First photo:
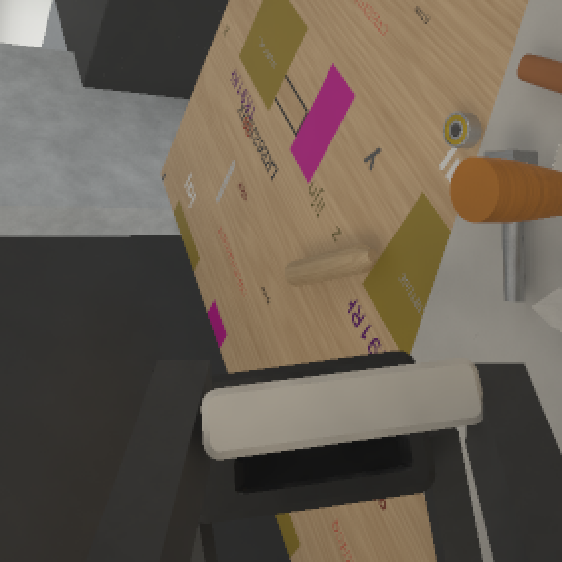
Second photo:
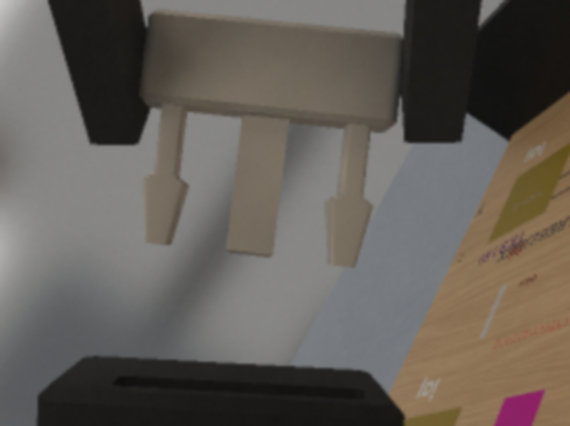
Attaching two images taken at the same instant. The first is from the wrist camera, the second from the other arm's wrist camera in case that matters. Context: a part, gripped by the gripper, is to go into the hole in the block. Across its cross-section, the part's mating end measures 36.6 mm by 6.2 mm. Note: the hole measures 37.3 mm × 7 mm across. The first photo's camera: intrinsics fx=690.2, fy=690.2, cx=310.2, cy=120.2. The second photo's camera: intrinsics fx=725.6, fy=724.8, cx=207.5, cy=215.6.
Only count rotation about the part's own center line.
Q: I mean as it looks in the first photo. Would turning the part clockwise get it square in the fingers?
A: yes
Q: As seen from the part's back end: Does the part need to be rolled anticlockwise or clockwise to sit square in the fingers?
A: clockwise
